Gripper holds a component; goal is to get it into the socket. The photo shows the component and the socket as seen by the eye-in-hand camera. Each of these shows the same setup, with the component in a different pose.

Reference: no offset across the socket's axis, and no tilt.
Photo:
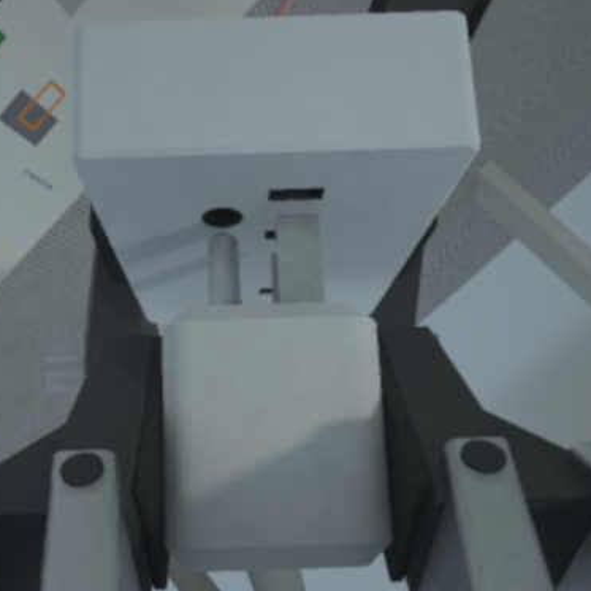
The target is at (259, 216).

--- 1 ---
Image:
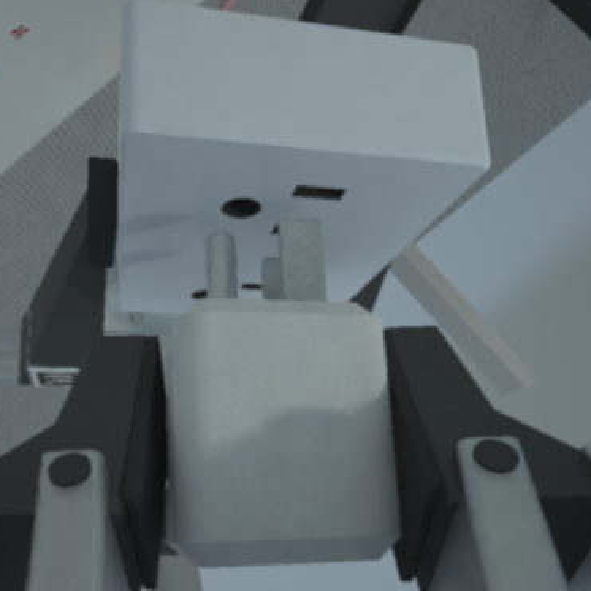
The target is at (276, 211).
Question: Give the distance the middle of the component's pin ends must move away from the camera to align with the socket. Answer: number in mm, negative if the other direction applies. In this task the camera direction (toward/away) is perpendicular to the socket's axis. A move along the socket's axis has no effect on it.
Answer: 3.1
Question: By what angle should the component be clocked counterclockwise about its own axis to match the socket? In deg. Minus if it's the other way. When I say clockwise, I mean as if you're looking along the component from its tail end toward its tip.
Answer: -3
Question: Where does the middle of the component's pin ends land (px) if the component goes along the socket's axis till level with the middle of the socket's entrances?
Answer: (255, 202)

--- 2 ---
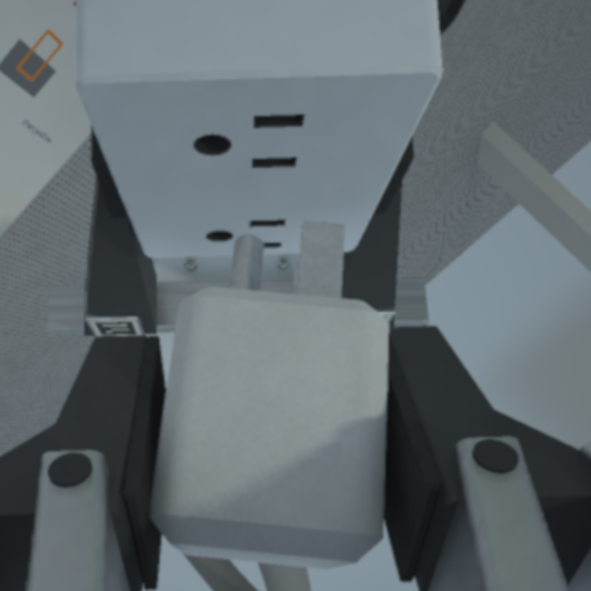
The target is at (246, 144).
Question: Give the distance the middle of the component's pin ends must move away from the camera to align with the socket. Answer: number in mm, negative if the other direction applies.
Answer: 4.2
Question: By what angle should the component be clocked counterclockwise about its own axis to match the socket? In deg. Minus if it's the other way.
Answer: 0
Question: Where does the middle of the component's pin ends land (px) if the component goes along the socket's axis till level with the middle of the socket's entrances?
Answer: (280, 127)

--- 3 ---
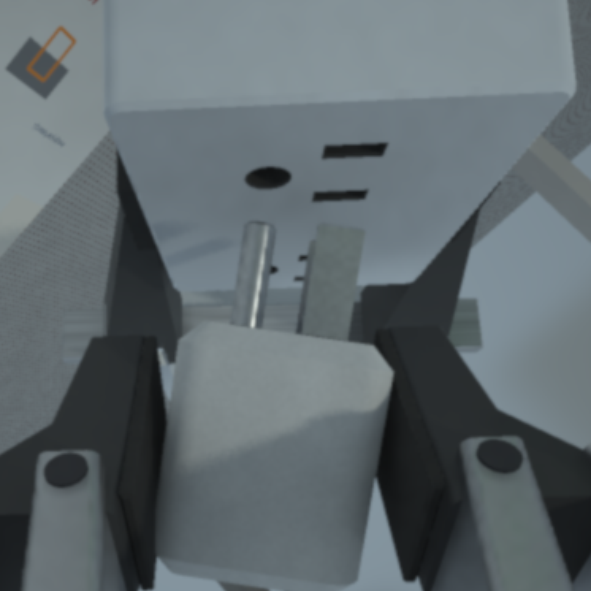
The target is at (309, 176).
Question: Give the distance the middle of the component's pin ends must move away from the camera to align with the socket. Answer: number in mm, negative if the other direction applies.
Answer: -3.9
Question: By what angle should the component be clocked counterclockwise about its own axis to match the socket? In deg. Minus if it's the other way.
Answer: 0
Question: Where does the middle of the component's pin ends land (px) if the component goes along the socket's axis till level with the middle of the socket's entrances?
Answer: (298, 190)

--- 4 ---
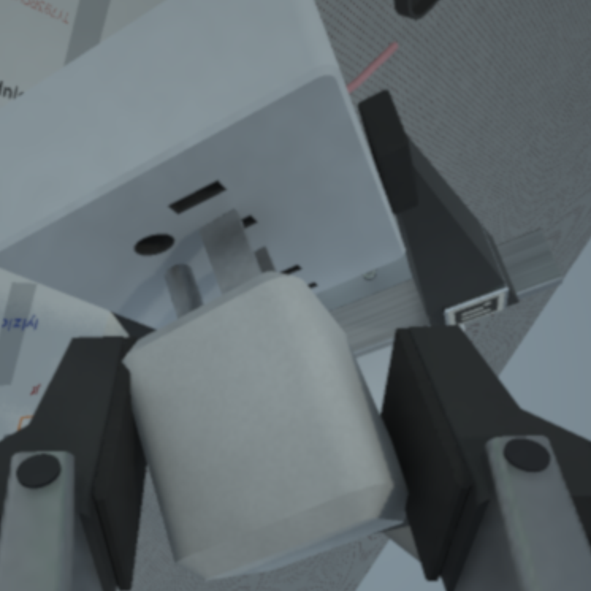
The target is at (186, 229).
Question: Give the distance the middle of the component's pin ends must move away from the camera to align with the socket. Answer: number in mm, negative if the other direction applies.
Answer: -5.9
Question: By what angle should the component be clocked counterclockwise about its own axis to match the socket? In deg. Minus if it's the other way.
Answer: 1
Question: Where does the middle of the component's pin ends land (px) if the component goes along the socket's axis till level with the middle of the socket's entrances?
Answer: (204, 242)

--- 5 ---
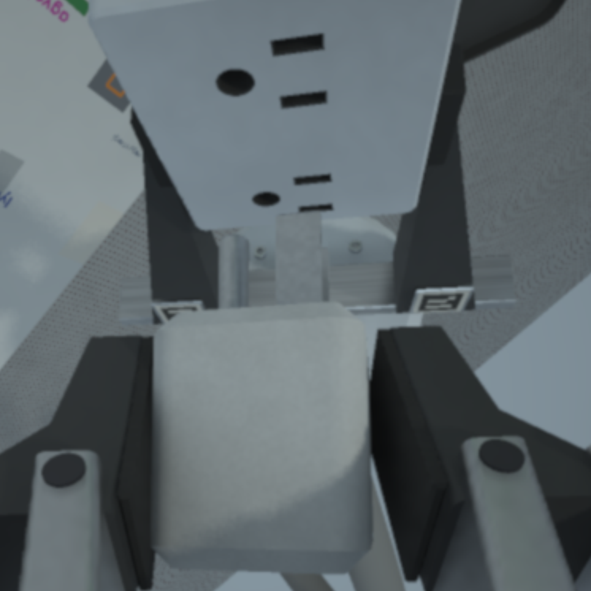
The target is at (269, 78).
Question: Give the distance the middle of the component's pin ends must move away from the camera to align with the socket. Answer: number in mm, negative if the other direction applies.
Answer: 1.7
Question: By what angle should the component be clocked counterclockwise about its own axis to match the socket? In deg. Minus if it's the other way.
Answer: -3
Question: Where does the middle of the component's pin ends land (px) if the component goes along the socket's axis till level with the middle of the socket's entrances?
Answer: (269, 71)

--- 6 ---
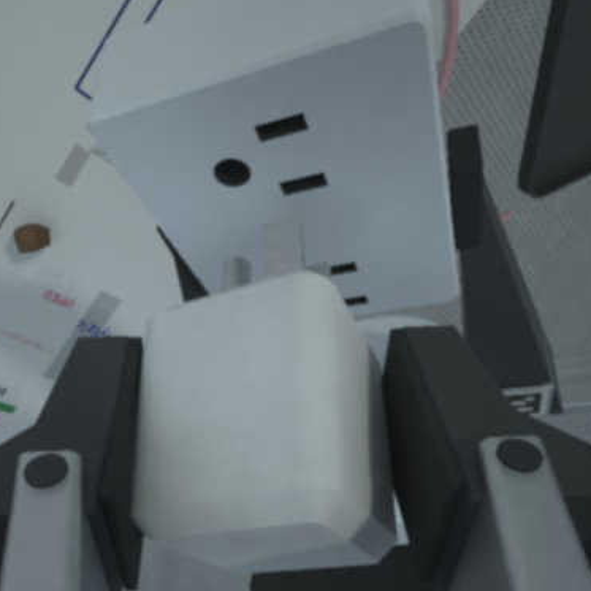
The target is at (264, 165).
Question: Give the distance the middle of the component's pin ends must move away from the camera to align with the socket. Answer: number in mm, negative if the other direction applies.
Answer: -4.0
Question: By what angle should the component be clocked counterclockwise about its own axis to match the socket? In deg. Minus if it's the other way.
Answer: -5
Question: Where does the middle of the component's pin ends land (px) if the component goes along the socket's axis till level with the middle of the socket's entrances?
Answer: (272, 182)

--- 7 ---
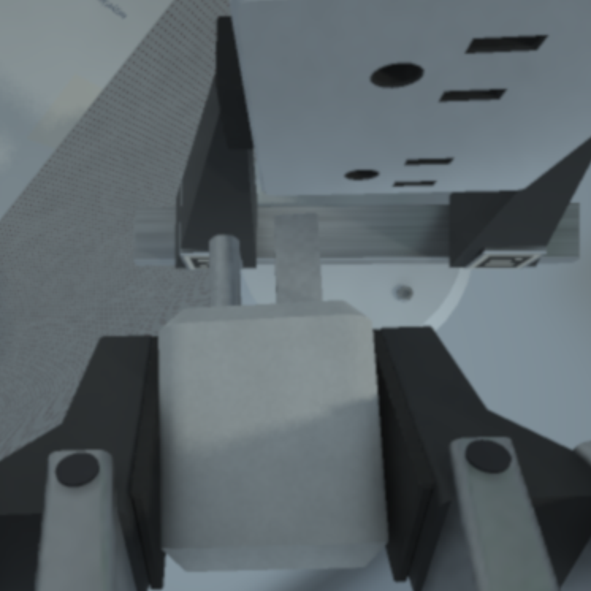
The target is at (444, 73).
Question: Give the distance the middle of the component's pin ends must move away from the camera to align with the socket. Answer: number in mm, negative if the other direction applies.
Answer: -14.1
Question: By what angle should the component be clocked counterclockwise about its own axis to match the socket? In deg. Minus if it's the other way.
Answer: 2
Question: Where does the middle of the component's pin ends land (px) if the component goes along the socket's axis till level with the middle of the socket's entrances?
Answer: (261, 130)
